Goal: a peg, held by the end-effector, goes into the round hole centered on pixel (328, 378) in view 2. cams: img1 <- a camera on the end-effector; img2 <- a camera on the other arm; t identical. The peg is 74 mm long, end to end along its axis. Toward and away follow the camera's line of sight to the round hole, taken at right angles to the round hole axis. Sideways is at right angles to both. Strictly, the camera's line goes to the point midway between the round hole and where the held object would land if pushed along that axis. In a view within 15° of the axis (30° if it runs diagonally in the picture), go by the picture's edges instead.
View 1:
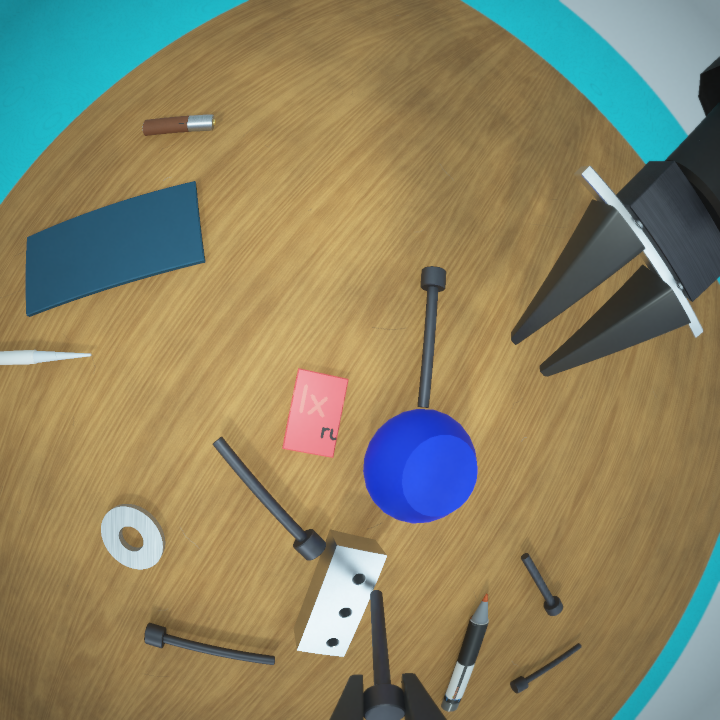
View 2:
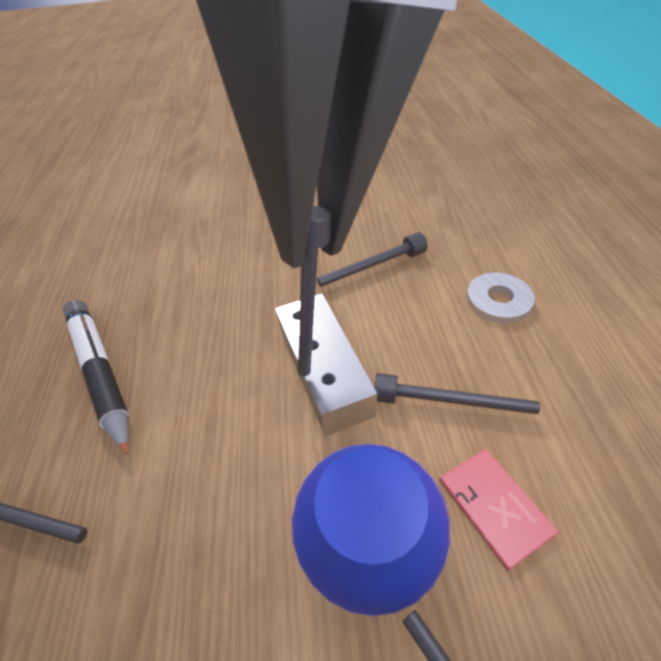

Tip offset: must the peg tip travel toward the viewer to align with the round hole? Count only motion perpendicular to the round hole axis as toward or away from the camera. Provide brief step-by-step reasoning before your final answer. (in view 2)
View 2: tip at (304, 372), round hole at (328, 378)
View 1: tip at (376, 594), round hole at (359, 579)
Let g be the gap along the axis, d the offset away from view 2's camera, and s the offset to the right in view 2
s ≈ -10.4 mm
In view 2 it looks 4.1 mm out along the axis: 0.56 g + 0.83 d + 0.04 s = 4.1
In view 1 it looks 4.0 mm across the axis (right is positive): -0.82 d - 0.58 s = 4.0
Solving: g = 4.4 mm, d = 2.5 mm
So: yes
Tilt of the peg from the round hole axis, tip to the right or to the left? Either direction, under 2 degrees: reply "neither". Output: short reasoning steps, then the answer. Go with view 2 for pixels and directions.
Tip at (304, 372)
50 mm back along its center line: (308, 274)
If it were straight, that would be at (289, 292)
The difference has a component of 21.5 px to the right
At about 2.71 px/mm, that's 21.5 / 2.71 = 7.9 mm
Its tail end leans asin(7.9 / 50) = 9° that way, so its tip points to the left
So: left
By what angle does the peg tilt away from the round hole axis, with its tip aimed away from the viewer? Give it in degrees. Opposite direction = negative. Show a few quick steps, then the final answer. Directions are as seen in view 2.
If it were straight, the peg would be seen about 36° from end-on
It's seen about 48° from end-on
Its tail end leans 48 - 36 = 12° away from the viewer, so its tip points toward the viewer
So: -12
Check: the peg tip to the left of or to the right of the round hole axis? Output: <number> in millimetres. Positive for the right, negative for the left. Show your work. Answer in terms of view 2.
Tip at (304, 372), round hole at (328, 378)
Gap along the axis ≈ 4.4 mm
Pushed straight in, it lands at (305, 377)
Its miss has a component of 22.8 px to the left
Scale that way ≈ 2.2 px/mm
Offset = 22.8 / 2.2 = 10.4 mm
So: -10.4
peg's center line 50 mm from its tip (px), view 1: (381, 666)
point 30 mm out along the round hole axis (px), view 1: (376, 612)
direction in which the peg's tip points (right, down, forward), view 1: [0.00, 0.00, 1.00]
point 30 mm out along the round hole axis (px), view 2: (323, 336)
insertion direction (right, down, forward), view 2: [0.06, 0.65, 0.76]
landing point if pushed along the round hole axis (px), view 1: (373, 589)
